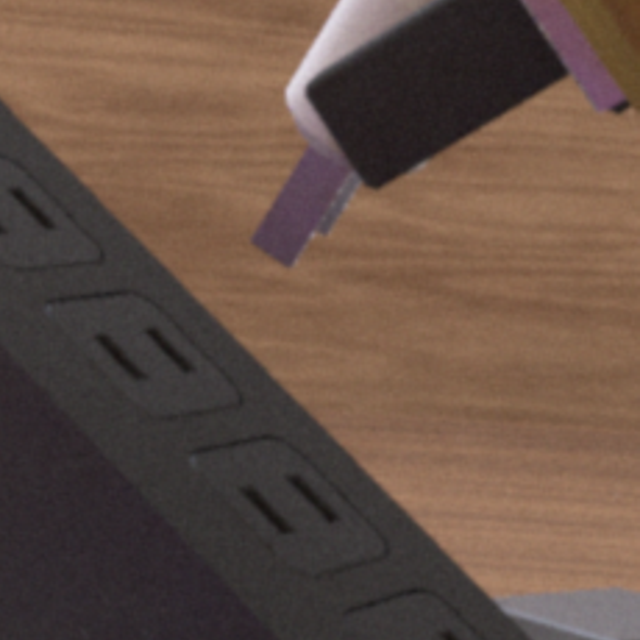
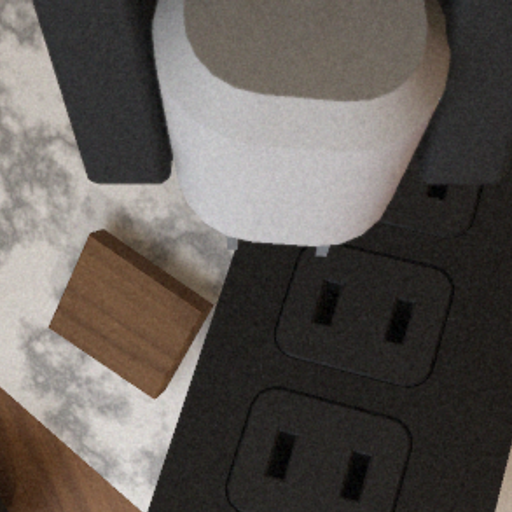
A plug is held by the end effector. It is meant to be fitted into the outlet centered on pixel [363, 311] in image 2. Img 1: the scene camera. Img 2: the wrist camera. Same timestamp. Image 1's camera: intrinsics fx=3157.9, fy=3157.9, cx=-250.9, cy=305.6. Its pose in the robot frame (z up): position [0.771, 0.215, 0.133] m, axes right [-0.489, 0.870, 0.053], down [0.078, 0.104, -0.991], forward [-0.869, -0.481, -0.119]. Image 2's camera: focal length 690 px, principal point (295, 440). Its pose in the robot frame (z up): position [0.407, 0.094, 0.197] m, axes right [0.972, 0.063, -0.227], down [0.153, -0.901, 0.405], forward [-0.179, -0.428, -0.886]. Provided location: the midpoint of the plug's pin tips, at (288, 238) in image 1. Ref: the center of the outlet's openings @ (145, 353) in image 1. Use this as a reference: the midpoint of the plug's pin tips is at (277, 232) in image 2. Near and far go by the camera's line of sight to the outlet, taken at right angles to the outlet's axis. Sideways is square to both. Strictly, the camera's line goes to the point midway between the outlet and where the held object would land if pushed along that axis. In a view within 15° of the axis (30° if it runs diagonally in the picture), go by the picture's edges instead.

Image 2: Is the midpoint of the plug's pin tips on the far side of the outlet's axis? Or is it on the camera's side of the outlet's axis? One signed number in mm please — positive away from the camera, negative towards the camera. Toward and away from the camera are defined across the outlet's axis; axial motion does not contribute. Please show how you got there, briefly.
Image 2: tip at (277, 232), outlet at (363, 311)
Image 1: tip at (288, 238), outlet at (145, 353)
Let g be the gap along the axis, d the offset away from image 2's camera, and s the offset to the right in image 2
s ≈ -12.5 mm
In image 2 it looks 10.5 mm out along the axis: 0.37 g + 0.92 d + 0.13 s = 10.5
In image 1 it looks 23.0 mm out along the axis: 0.92 g - 0.39 s = 23.0
Solving: g = 19.7 mm, d = 5.3 mm
Final answer: 5.3
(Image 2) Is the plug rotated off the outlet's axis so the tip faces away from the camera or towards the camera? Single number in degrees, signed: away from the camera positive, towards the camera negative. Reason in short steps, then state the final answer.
If it were straight, the plug would be seen about 28° from end-on
It's seen about 23° from end-on
Its rear end leans 28 - 23 = 5° towards the camera, so its tip points away from the camera
Final answer: 5
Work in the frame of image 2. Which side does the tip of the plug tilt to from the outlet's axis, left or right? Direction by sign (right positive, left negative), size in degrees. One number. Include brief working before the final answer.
Tip at (277, 232)
30 mm back along its center line: (293, 115)
If it were straight, that would be at (249, 89)
The difference has a component of 42.4 px right
At about 9.81 px/mm, that's 42.4 / 9.81 = 4.3 mm
Its rear end leans asin(4.3 / 30) = 8° that way, so its tip points left
Final answer: -8
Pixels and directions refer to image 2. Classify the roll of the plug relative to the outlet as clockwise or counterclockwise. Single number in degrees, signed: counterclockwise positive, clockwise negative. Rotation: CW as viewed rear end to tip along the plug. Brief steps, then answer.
Across its tip, its midline runs from (228, 229) to (326, 236)
Matched to the outlet, that would run from (230, 217) to (324, 247)
So it's rolled about 14° counterclockwise
Final answer: 14
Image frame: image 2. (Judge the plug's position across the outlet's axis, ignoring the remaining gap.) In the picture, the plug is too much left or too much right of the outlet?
Too much left
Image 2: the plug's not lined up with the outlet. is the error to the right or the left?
to the left
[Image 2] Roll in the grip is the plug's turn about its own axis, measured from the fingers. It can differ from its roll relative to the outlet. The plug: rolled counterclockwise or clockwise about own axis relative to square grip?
Clockwise
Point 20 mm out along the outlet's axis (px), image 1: (236, 238)
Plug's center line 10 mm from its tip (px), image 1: (325, 179)
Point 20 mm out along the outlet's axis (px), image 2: (367, 258)
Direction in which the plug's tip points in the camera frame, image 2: [-0.08, 0.10, 0.99]
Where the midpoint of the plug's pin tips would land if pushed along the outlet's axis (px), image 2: (288, 288)
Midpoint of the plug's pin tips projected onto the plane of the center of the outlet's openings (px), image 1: (199, 349)
